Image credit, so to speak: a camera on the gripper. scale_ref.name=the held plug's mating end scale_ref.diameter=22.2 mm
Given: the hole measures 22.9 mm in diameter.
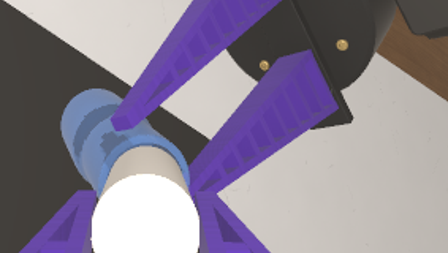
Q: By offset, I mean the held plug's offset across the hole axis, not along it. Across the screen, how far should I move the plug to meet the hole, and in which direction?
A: 1.8 mm to the right
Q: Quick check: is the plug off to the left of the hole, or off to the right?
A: It's off to the left.
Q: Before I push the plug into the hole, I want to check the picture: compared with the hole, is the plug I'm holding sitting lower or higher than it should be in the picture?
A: higher
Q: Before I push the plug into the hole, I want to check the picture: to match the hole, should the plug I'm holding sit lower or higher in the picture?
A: lower
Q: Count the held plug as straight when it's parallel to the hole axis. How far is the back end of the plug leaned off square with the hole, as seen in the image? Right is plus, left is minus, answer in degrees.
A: -13.6°
